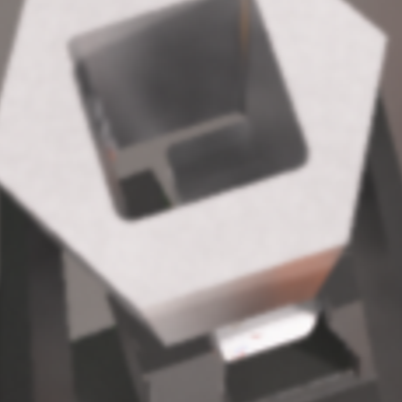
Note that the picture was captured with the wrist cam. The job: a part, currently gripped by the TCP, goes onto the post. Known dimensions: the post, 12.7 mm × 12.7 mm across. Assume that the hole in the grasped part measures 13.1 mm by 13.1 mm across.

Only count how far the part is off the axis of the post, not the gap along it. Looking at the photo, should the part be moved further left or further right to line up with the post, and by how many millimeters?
Further right, 5 mm
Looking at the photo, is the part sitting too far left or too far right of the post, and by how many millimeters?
Too far left, 5 mm
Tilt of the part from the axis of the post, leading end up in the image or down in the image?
up
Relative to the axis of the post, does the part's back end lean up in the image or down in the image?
down
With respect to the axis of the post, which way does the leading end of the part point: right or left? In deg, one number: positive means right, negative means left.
0.0
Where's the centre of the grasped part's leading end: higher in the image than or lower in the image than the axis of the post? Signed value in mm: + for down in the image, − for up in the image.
1
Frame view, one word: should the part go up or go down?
up
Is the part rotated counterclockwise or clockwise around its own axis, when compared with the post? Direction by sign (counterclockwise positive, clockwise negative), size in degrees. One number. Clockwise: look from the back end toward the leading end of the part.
-0.8
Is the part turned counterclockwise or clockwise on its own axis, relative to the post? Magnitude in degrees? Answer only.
0.8 degrees clockwise
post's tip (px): x=248, y=187
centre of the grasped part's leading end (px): x=198, y=197
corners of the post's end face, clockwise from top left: x=163, y=146, x=290, y=104, x=337, y=229, x=206, y=273
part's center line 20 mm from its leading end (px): x=192, y=154
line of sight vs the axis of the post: 12.2 degrees
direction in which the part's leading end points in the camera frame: [0.06, 0.24, 0.97]
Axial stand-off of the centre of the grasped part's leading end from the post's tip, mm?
Can't tell exactly from nearly end-on: roughly 0 to 5 mm. A look from the side would help.
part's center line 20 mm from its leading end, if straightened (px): x=192, y=144
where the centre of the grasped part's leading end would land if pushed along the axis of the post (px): x=199, y=202
